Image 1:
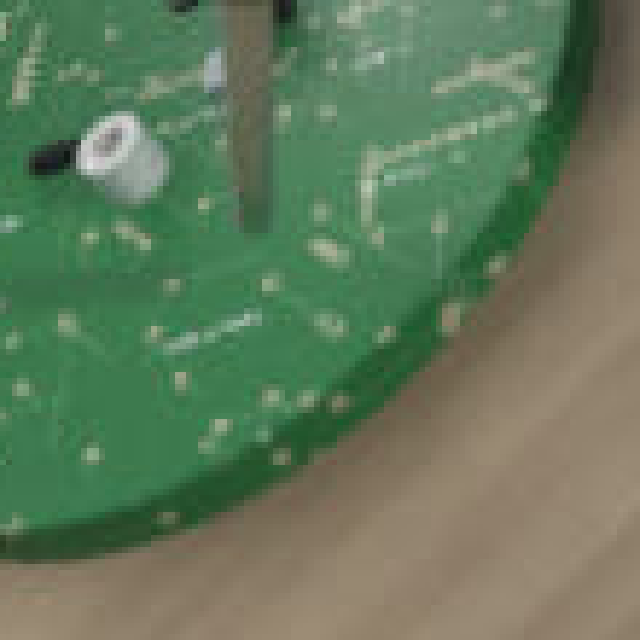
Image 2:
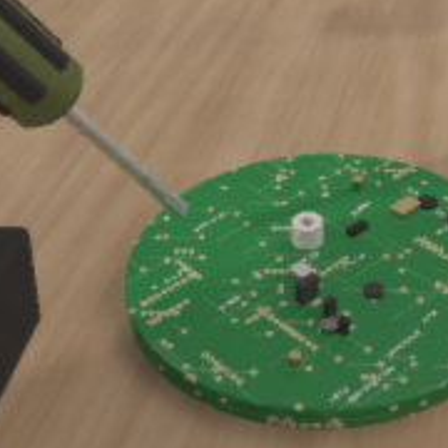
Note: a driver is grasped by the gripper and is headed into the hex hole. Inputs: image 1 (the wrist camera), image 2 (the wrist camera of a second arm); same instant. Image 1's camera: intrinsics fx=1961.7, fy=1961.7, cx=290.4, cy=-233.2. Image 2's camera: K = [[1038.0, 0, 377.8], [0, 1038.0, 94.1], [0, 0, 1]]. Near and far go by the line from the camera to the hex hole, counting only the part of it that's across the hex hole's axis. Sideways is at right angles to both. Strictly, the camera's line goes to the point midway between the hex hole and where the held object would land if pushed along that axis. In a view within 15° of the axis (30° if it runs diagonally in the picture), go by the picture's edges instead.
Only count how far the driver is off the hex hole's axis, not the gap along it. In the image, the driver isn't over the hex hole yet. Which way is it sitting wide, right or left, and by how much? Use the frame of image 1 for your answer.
Right, 6 mm
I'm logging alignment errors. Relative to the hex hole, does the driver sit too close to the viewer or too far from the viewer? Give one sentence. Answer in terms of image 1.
It sits too close to the viewer.
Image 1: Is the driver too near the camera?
Yes
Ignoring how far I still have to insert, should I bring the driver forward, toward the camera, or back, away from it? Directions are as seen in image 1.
I should bring it back.
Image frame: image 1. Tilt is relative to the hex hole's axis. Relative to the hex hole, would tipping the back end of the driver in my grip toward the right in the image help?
No
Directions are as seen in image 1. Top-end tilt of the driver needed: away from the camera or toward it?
The top end needs tilting 30° away from the camera.
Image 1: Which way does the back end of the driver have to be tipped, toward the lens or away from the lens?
Away from the lens
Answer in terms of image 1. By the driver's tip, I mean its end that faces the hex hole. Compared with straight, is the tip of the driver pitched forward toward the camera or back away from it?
The tip is pitched back away from the camera.
